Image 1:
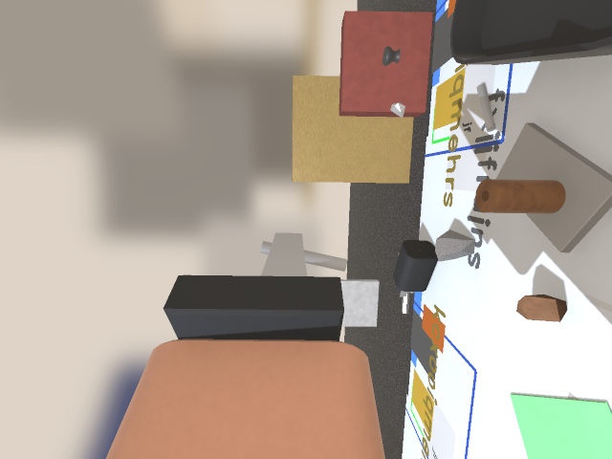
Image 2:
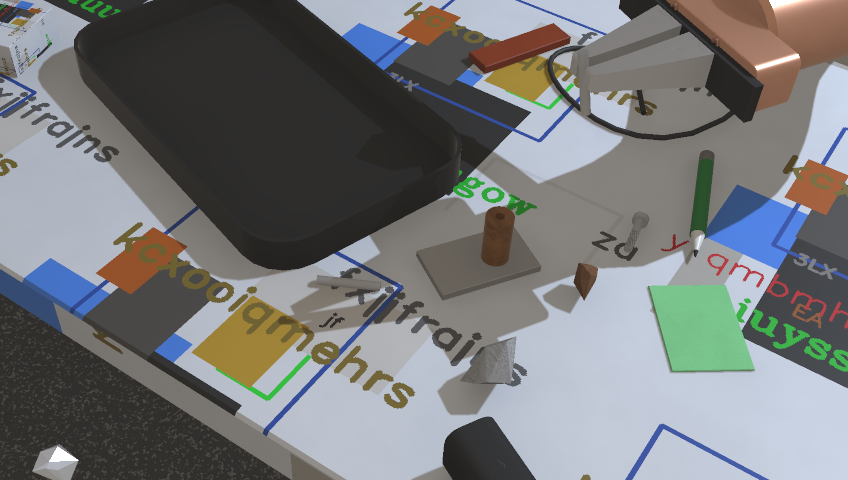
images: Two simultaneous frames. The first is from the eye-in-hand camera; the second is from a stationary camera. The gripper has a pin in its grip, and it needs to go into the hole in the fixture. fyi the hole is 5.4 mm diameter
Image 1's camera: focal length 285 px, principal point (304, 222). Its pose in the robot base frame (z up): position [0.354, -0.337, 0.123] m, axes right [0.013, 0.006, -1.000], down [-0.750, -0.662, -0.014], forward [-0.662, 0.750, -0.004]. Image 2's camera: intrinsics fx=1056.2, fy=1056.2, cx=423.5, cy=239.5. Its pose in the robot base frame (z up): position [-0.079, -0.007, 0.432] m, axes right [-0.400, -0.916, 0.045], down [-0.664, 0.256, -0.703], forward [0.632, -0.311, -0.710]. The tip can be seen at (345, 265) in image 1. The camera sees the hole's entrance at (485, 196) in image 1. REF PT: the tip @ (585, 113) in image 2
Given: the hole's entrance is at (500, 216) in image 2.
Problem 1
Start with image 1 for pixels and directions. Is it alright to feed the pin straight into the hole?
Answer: Not yet. Tilt the pin's back end 11.7 degrees toward the bottom of the picture, pivoting on its tip. Shift the pin 31 mm toward the top of the picture and 19 mm further from the camera. Then push it straight in.
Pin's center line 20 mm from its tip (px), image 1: (297, 254)
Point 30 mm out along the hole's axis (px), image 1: (422, 195)
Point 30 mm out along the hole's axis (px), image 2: (505, 175)
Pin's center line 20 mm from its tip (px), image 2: (584, 78)
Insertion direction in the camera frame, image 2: [-0.04, 0.70, 0.71]
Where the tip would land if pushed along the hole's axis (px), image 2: (566, 213)
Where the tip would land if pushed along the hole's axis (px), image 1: (514, 267)
